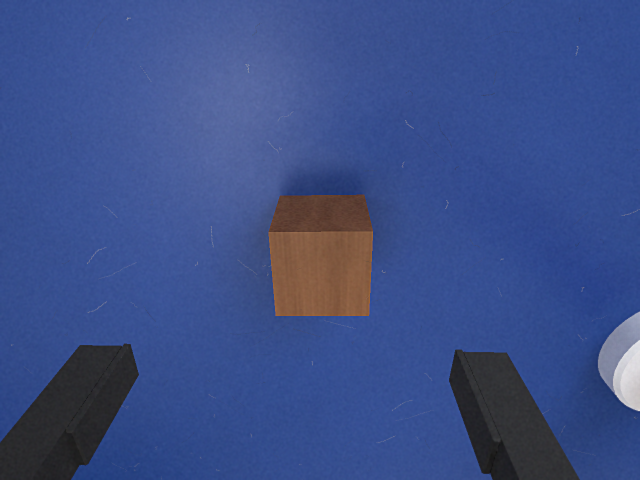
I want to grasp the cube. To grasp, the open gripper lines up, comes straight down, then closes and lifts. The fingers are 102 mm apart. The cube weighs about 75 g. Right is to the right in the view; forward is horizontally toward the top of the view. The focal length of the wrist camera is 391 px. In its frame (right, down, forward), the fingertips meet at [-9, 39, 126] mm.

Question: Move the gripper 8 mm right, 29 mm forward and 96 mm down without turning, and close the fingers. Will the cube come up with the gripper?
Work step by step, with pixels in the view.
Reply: Open fingertips: [221, 180] and [422, 182]
Their height above the table: 28 mm
Way in: clear.
Between the pads: nothing. They close 10 mm to the side of it.
Answer: No

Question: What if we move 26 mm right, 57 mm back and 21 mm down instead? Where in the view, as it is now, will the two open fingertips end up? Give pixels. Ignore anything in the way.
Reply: [242, 424] and [477, 428]

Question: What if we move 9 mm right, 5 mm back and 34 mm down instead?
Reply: [196, 308] and [448, 312]

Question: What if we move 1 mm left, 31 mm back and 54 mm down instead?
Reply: [195, 325] and [406, 329]

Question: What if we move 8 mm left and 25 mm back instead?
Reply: [127, 411] and [417, 417]

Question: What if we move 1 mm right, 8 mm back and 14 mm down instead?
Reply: [158, 348] and [438, 353]

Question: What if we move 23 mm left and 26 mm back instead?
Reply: [88, 414] and [375, 419]

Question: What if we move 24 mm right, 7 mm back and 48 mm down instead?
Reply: [240, 293] and [471, 296]

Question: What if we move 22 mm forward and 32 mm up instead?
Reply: [53, 386] and [506, 394]
